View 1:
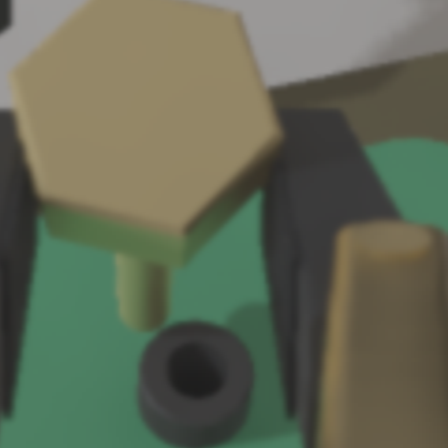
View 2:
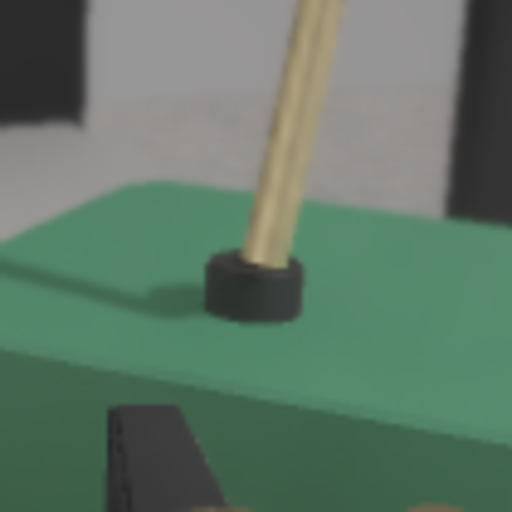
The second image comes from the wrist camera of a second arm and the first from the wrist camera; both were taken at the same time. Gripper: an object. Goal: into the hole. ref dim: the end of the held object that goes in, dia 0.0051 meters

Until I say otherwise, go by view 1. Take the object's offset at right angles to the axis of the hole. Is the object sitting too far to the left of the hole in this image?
Yes
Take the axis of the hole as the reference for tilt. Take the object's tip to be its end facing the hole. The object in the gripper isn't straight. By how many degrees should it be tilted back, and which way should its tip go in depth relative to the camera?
14.4°, tip toward the camera
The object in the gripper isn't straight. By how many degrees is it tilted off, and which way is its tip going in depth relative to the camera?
14.4°, tip away from the camera
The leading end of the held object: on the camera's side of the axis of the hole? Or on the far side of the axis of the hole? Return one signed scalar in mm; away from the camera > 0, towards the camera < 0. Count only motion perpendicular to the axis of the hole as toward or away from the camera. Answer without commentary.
+5.3
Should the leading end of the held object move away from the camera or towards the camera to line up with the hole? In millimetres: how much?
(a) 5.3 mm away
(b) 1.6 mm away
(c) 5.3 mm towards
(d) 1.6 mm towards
c
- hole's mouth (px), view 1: (196, 370)
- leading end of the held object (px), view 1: (145, 306)
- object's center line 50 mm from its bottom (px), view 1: (144, 127)
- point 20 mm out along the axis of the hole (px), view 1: (207, 263)
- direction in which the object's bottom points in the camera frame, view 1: [0.00, 0.43, 0.90]
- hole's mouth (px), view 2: (255, 261)
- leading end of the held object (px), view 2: (263, 263)
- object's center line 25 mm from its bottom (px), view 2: (313, 39)
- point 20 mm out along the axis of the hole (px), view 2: (264, 88)
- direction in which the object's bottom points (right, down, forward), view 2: [-0.21, 0.97, 0.12]
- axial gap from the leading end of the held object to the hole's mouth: 2.0 mm
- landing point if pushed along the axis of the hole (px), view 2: (262, 280)
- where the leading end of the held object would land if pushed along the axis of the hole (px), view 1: (144, 316)
